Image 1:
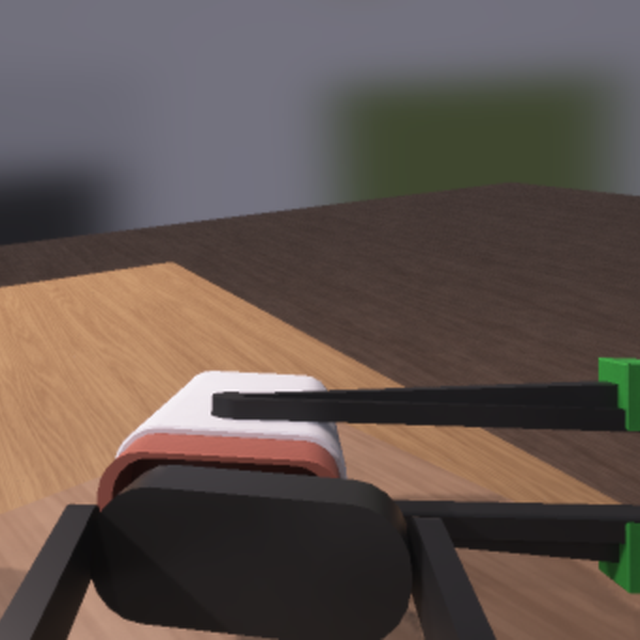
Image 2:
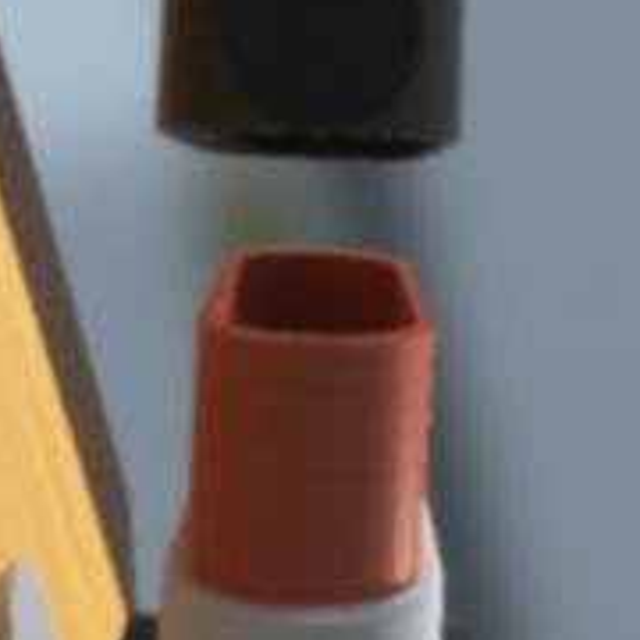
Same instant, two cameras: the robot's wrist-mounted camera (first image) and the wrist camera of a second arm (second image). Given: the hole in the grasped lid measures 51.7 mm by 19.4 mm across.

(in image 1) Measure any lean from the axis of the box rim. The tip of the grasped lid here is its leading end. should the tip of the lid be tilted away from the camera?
yes

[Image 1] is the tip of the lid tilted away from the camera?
no

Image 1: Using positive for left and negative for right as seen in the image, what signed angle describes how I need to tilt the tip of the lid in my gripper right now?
6°

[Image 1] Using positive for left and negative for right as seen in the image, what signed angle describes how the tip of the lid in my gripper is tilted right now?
-6°

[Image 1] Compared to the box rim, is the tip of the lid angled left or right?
Right.

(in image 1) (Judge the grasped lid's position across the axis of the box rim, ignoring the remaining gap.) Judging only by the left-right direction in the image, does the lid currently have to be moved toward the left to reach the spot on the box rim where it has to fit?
Yes

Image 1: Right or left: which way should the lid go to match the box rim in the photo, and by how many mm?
Left, 9.2 mm
